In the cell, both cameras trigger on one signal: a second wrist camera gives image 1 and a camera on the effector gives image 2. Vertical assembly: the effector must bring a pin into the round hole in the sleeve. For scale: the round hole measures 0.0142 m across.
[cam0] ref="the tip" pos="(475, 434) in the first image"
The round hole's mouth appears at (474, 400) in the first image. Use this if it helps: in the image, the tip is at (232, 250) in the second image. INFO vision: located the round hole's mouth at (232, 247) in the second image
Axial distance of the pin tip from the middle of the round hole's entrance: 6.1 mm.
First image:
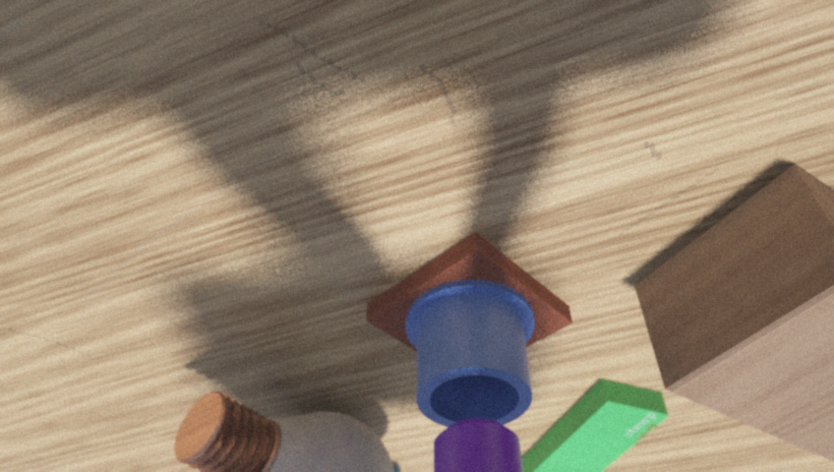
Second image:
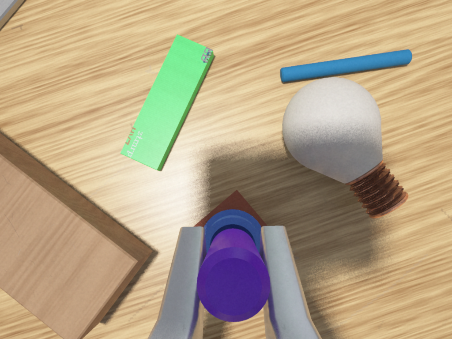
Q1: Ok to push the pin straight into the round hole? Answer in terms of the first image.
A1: Yes. It's lined up and straight, so slide it straight in.
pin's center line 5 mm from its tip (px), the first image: (477, 465)
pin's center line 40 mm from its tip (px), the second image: (233, 283)
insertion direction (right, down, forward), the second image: [0.03, 0.07, 1.00]
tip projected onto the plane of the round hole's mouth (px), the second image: (232, 247)
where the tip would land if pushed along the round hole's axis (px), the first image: (473, 400)
